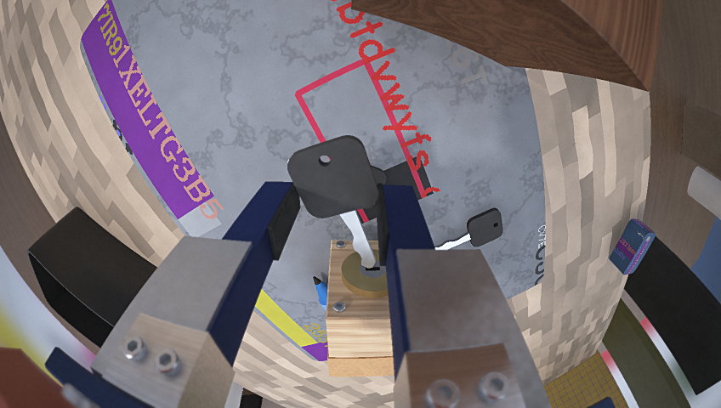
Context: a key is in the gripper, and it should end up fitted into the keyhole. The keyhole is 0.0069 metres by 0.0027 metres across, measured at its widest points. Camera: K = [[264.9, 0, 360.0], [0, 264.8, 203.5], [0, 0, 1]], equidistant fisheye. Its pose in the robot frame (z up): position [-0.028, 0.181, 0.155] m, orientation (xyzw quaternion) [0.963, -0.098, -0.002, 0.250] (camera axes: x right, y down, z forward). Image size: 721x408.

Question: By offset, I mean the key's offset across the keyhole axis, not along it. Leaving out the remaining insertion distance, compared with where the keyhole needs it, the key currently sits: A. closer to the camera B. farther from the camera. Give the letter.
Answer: A
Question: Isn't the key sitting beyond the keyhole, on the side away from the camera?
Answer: No
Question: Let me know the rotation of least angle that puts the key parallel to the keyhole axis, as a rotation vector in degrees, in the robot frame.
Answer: [-3, 1, -20]
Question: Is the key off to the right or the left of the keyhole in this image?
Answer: The left
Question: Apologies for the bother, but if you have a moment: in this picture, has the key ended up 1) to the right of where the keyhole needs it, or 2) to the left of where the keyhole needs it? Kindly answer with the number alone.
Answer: 2
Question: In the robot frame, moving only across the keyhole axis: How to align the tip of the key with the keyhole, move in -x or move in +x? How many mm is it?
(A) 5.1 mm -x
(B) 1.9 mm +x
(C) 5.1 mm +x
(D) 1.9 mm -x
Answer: B
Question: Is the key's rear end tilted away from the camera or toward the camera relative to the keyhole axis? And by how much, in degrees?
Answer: 6° toward
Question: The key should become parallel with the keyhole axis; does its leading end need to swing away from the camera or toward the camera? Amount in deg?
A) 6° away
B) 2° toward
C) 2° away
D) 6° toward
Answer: D
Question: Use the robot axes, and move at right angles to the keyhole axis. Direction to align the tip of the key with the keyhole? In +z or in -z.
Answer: -z
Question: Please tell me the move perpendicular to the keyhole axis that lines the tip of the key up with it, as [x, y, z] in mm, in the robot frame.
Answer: [1.9, -0.4, -4.9]
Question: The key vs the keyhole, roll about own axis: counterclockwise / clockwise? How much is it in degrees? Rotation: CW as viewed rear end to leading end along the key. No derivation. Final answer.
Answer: 4° clockwise
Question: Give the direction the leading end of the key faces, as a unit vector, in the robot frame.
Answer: [0.12, -0.99, -0.05]
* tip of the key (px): (370, 266)
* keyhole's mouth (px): (372, 268)
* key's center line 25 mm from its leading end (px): (351, 223)
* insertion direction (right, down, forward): [-0.04, 0.88, 0.48]
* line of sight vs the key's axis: 46°
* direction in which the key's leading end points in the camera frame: [0.30, 0.80, 0.52]
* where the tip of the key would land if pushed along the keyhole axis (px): (369, 275)
